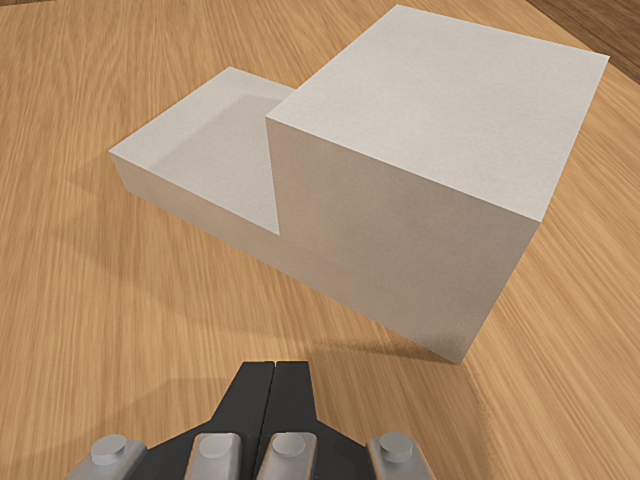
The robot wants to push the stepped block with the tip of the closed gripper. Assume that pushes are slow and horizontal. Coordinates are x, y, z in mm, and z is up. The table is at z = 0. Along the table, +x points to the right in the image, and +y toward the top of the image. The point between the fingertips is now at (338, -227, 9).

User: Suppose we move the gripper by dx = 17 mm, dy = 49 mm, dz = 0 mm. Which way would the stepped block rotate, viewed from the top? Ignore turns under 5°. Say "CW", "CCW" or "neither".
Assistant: neither

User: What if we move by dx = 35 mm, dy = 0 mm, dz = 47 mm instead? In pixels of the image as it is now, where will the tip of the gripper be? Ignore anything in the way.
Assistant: (515, 266)

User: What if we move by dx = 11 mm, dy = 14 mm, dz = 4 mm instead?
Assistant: (329, 330)
